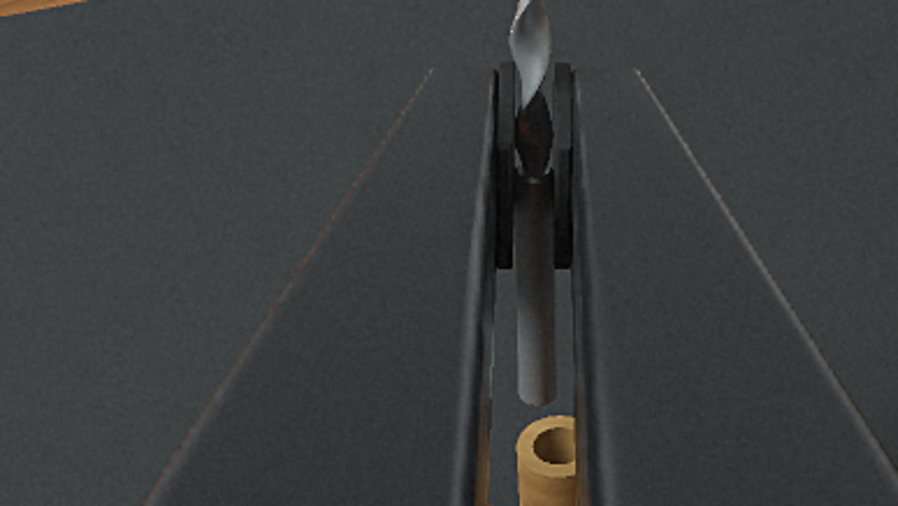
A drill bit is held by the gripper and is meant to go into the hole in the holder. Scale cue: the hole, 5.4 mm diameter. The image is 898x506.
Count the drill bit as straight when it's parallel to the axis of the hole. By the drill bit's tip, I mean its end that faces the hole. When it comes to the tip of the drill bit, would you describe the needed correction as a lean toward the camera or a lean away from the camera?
Away
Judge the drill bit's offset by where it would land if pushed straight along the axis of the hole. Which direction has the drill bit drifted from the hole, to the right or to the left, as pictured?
It has drifted to the left.
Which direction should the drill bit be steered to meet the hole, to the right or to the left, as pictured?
It should be steered to the right.
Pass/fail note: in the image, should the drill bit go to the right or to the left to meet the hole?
To the right
